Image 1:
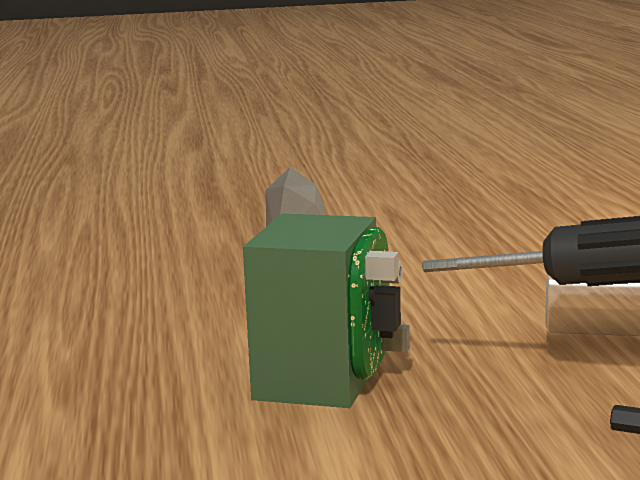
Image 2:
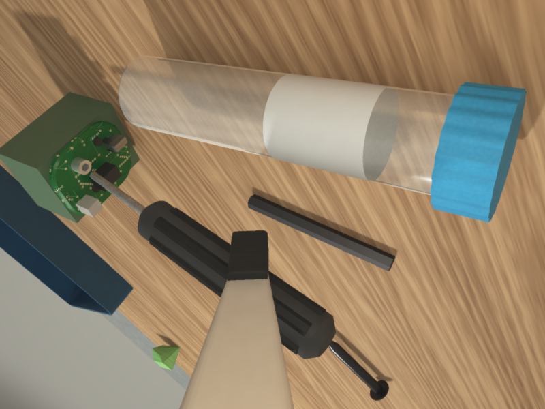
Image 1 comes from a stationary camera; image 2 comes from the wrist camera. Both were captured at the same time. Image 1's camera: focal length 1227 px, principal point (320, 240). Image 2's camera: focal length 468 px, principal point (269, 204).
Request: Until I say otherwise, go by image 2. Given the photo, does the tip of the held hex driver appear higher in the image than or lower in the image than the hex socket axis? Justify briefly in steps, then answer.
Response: Leading end at (92, 174), hex socket at (85, 167)
Gap along the axis ≈ 6.5 mm
Pushed straight in, it lands at (81, 170)
Its miss has a component of 4.2 px toward the bottom of the picture
Scale that way ≈ 2.46 px/mm
Offset = 4.2 / 2.46 = 1.7 mm
Answer: Lower
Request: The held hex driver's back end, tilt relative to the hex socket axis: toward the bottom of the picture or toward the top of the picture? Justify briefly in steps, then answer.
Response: Leading end at (92, 174)
50 mm back along its center line: (178, 236)
If it were straight, that would be at (189, 211)
The difference has a component of 27.5 px toward the bottom of the picture
At about 2.84 px/mm, that's 27.5 / 2.84 = 9.7 mm
Its back end leans asin(9.7 / 50) = 11° that way, so its leading end points toward the top of the picture
Answer: Down
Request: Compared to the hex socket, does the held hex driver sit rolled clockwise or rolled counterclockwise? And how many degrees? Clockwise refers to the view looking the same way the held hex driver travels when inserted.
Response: Can't tell exactly from this view: somewhere between 26° clockwise and 4° counterclockwise. I'd look again from closer, or from another side.
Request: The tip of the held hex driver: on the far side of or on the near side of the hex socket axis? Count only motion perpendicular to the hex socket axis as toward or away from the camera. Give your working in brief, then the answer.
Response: Image 2: leading end at (92, 174), hex socket at (85, 167)
Image 1: leading end at (423, 266), hex socket at (400, 272)
Let g be the gap along the axis, d the offset away from image 2's camera, and s the offset downward in image 2
s ≈ 1.7 mm
In image 2 it looks 3.6 mm out along the axis: 0.67 g + 0.74 d = 3.6
In image 1 it looks 6.2 mm out along the axis: 0.98 g - 0.14 d - 0.16 s = 6.2
Solving: g = 6.5 mm, d = -1.0 mm
Answer: Near side
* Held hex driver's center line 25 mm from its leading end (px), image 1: (512, 259)
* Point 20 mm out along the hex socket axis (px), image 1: (472, 276)
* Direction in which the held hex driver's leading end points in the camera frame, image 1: [-0.91, 0.08, 0.41]
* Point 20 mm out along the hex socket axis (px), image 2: (120, 180)
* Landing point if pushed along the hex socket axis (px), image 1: (400, 265)
